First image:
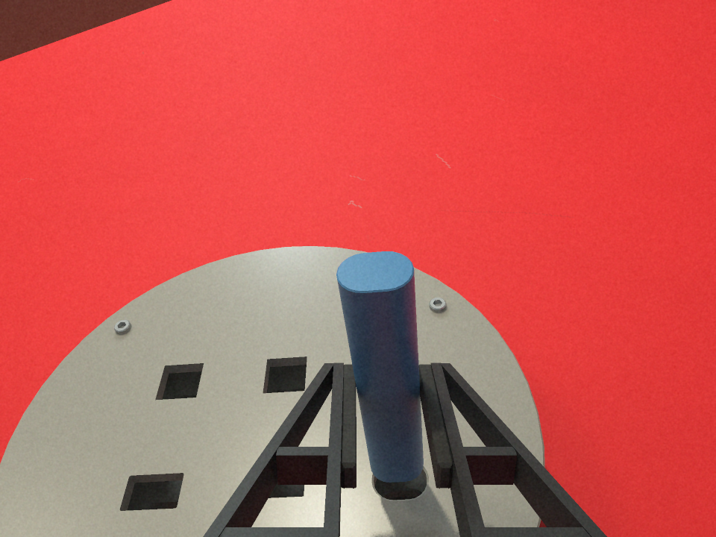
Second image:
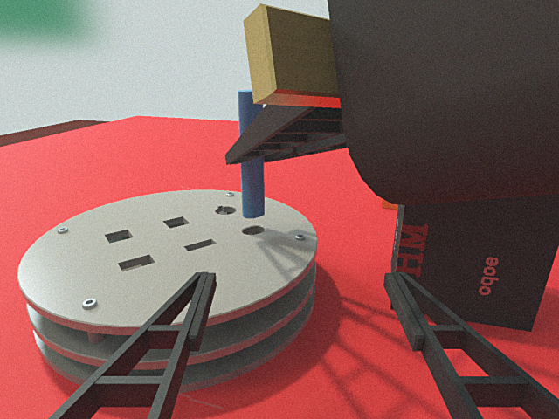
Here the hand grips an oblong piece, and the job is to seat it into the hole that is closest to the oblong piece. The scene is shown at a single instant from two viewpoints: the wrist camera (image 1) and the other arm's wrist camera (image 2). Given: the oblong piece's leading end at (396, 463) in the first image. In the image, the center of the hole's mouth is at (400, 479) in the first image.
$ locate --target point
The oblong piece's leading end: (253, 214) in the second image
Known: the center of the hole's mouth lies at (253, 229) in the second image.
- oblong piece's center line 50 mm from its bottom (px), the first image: (377, 296)
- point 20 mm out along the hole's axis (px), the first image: (394, 430)
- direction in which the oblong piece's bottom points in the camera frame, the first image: [0.10, 0.72, 0.69]
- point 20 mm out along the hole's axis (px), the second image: (252, 190)
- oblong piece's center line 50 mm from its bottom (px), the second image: (250, 103)
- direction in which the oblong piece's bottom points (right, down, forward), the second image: [0.00, 0.93, 0.38]
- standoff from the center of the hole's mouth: 8 mm
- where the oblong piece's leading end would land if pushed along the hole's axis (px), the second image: (253, 230)
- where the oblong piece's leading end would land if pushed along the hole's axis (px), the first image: (398, 482)
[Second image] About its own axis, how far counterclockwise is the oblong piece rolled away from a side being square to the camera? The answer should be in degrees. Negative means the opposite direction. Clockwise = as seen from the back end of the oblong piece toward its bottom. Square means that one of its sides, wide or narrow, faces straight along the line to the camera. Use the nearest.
+30.4
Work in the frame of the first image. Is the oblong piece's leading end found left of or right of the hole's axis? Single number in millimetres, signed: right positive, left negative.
0
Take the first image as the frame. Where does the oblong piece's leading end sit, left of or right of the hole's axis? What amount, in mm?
0 mm
